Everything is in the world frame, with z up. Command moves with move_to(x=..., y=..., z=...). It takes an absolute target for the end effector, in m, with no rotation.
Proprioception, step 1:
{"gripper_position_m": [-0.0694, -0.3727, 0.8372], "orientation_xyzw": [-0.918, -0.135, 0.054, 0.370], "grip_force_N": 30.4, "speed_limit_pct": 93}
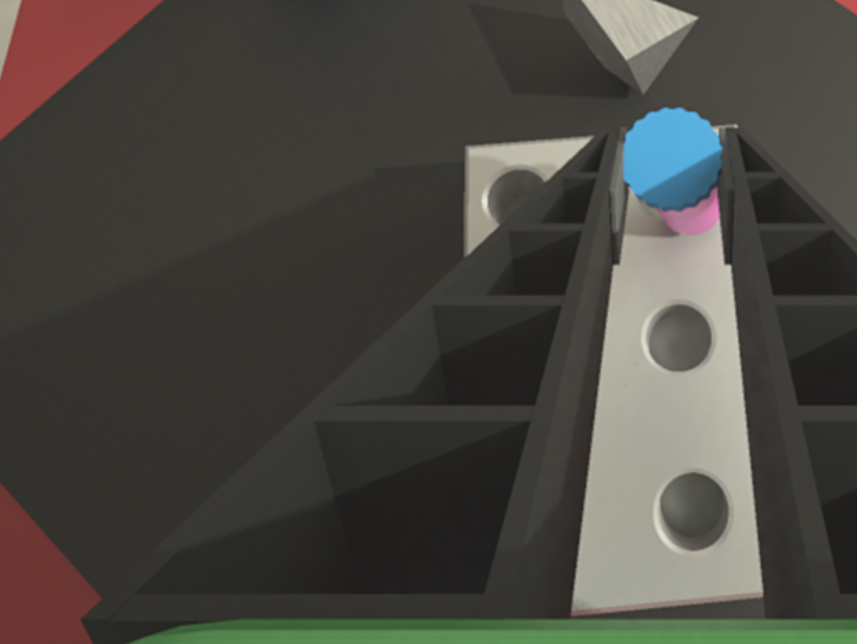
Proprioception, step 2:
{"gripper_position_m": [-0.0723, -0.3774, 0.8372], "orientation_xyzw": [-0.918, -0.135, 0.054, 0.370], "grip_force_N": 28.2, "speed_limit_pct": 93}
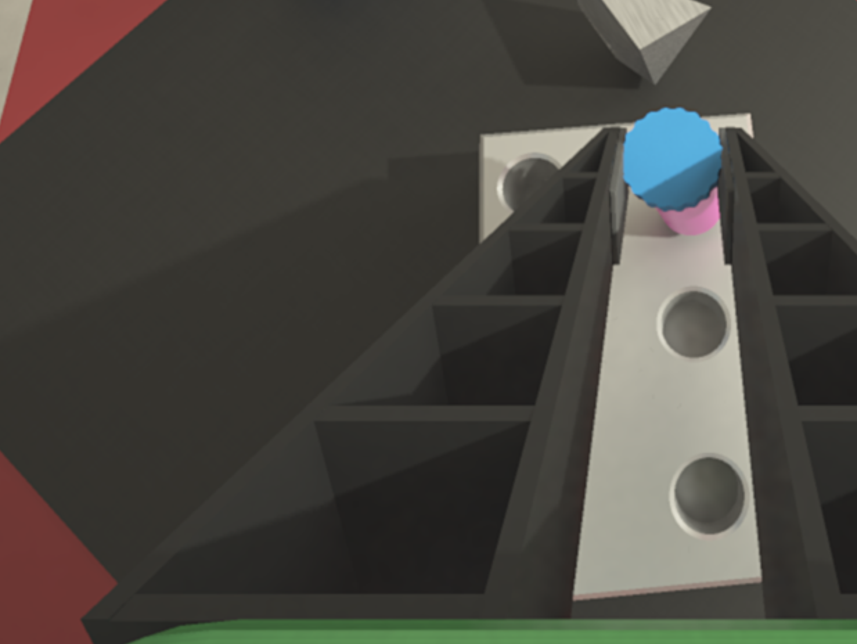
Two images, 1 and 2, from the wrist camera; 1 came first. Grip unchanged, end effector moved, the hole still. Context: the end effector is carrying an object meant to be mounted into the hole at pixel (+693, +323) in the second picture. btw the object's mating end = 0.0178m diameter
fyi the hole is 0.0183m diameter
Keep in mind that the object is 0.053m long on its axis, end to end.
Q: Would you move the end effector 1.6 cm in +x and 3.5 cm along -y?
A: move_to(x=-0.0563, y=-0.4124, z=0.8372)
